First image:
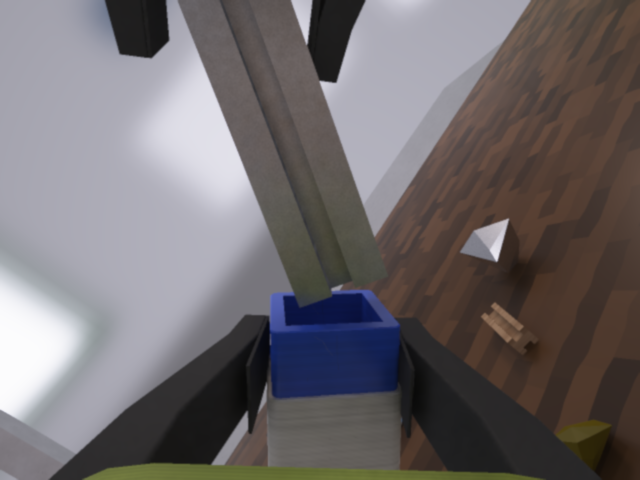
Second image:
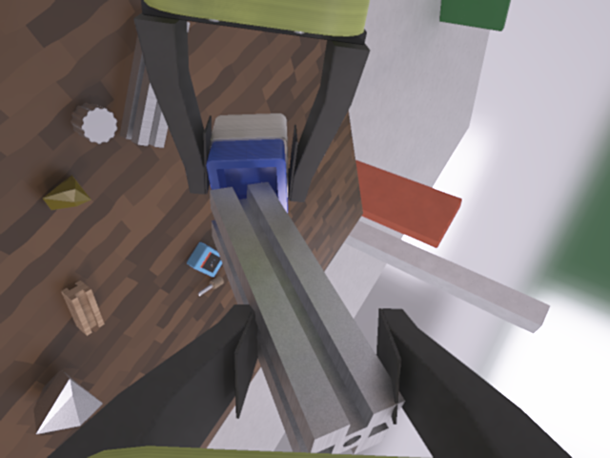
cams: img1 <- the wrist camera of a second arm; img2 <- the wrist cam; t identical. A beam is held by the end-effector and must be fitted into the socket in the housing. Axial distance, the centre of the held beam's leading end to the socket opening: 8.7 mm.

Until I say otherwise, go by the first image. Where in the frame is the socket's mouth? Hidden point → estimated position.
(328, 307)
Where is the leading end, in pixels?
(341, 279)
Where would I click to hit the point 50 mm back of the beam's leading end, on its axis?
(290, 144)
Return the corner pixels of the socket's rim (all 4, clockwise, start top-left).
(282, 295), (361, 293), (383, 321), (285, 325)
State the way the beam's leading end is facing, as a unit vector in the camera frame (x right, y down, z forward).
[0.35, 0.92, 0.17]
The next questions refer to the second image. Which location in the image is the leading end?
(239, 209)
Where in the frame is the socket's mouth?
(249, 192)
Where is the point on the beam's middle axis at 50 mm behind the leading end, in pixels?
(272, 276)
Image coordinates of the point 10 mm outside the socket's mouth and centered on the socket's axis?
(248, 203)
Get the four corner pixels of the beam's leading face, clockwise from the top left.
(209, 190), (267, 182), (265, 226), (212, 236)
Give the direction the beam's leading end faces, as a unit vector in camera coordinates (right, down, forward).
[-0.40, -0.62, 0.68]
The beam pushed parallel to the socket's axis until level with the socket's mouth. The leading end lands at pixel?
(240, 200)
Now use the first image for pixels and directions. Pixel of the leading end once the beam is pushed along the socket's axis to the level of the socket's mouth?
(341, 302)
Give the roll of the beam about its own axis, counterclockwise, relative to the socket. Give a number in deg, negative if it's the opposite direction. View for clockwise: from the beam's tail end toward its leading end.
-7.2
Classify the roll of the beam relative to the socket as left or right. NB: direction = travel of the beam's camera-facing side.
left
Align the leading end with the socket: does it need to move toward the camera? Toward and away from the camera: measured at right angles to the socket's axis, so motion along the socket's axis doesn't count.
yes
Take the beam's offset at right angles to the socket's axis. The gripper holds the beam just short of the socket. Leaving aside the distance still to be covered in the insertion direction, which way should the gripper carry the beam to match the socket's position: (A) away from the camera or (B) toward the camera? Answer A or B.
B
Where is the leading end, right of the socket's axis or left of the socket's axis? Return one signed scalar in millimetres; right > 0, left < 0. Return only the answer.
4
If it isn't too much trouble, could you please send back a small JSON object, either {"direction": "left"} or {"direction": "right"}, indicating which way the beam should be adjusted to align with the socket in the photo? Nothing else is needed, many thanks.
{"direction": "left"}
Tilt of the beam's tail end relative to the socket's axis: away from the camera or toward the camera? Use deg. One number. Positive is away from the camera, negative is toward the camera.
-1.5
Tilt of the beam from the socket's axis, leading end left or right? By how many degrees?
right, 20.4°
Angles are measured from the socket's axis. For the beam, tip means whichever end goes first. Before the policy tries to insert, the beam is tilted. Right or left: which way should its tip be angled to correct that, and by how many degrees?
Left, 20.4 degrees
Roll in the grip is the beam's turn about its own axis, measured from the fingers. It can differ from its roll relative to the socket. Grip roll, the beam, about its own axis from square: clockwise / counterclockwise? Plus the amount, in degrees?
clockwise, 7.7°
